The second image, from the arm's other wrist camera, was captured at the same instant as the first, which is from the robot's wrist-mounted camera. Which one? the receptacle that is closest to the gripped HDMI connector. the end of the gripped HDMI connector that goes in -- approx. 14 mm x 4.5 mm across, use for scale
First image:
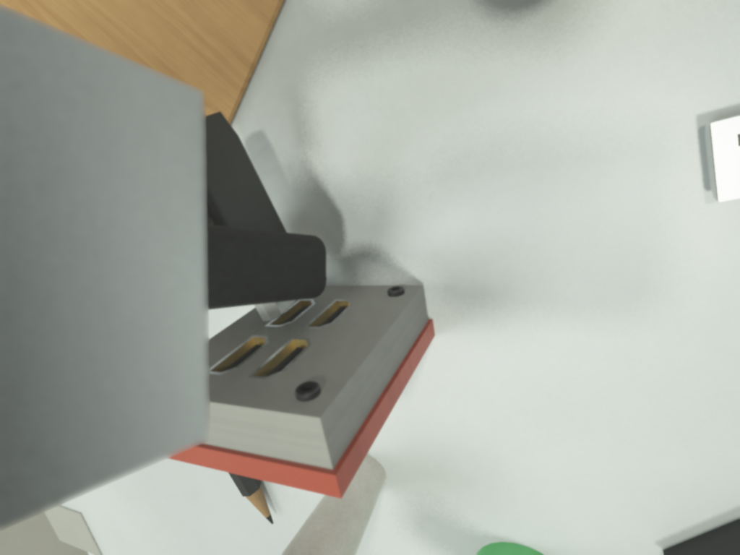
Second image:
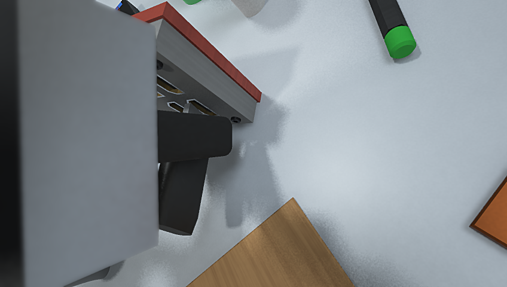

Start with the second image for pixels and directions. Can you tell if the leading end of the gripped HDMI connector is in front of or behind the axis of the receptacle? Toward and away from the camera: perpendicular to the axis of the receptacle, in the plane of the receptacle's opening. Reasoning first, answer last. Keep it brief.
The second image: leading end at (196, 112), receptacle at (202, 108)
The first image: leading end at (286, 305), receptacle at (293, 312)
Let g be the gap along the axis, d the offset away from the second image's camera, and s the offset to the right in the second image
s ≈ -1.6 mm
In the second image it looks 2.3 mm out along the axis: 0.93 g + 0.36 d = 2.3
In the first image it looks -1.4 mm across the axis (right is positive): 1.0 d - 0.08 s = -1.4
Solving: g = 3.1 mm, d = -1.5 mm
Answer: in front

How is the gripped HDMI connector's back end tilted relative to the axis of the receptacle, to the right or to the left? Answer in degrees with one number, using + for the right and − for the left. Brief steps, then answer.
Leading end at (196, 112)
30 mm back along its center line: (181, 182)
If it were straight, that would be at (179, 185)
The difference has a component of 1.5 px to the right
At about 2.81 px/mm, that's 1.5 / 2.81 = 0.5 mm
Its back end leans asin(0.5 / 30) = 1° that way, so its leading end points to the left
Answer: 1

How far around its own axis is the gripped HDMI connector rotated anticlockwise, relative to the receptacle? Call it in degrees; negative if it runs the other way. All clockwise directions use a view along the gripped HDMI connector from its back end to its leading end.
-3

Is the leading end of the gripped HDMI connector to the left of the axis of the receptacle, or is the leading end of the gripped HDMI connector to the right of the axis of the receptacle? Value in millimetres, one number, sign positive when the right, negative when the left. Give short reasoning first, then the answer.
Leading end at (196, 112), receptacle at (202, 108)
Gap along the axis ≈ 3.0 mm
Pushed straight in, it lands at (198, 106)
Its miss has a component of 4.0 px to the left
Scale that way ≈ 2.48 px/mm
Offset = 4.0 / 2.48 = 1.6 mm
Answer: -1.6

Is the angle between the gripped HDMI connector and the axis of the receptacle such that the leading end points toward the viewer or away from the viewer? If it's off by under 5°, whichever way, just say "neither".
away
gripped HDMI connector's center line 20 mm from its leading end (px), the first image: (248, 234)
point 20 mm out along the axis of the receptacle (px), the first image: (275, 237)
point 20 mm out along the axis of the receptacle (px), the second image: (191, 154)
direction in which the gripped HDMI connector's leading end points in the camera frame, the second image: [0.07, -0.88, 0.48]
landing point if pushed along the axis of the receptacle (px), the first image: (289, 316)

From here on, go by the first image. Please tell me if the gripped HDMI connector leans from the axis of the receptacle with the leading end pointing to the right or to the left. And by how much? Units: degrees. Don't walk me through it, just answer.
13° right

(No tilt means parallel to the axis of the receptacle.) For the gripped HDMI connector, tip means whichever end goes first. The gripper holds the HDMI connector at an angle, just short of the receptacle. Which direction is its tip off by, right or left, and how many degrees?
Right, 13 degrees
